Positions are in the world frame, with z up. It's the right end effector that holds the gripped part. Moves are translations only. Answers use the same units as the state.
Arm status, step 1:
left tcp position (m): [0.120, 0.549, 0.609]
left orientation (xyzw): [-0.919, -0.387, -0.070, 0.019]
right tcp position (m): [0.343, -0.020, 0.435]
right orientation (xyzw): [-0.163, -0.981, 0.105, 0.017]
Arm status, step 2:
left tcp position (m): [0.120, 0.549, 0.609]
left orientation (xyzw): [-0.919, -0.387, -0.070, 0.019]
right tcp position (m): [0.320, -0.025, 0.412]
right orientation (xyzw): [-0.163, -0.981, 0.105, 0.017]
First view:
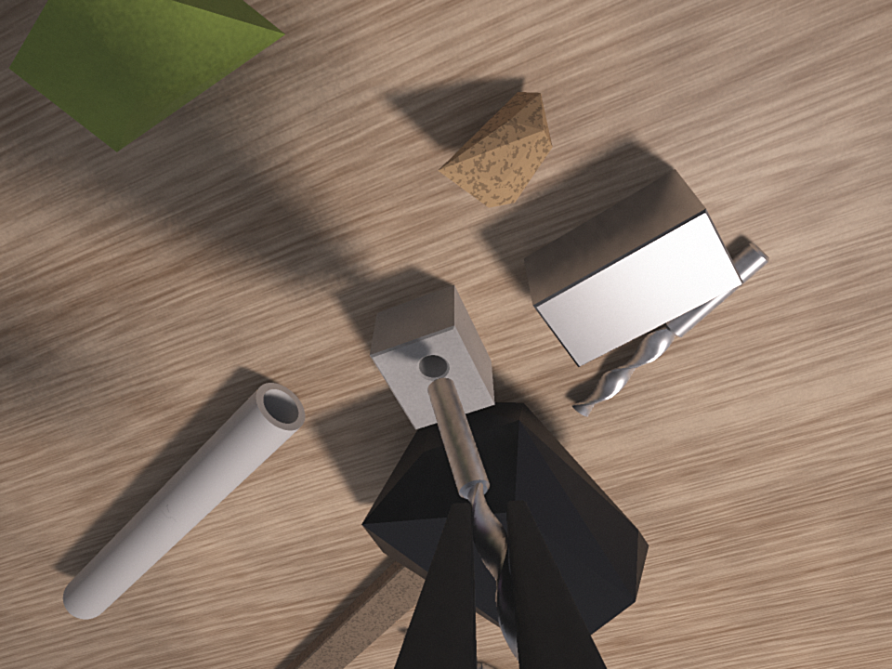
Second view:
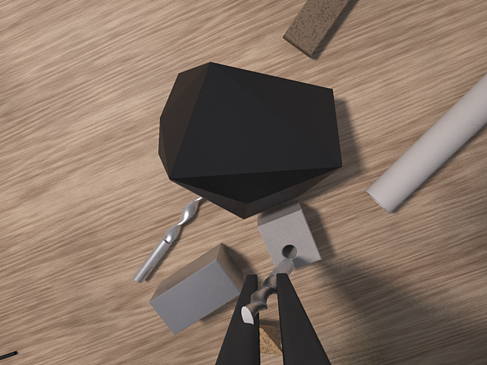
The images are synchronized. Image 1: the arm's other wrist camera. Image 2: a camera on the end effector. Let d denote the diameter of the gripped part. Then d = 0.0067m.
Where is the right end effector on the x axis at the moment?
0.320

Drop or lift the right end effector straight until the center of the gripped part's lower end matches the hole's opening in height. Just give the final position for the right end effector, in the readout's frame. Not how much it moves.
[0.320, -0.025, 0.402]

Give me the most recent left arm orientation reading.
[-0.919, -0.387, -0.070, 0.019]
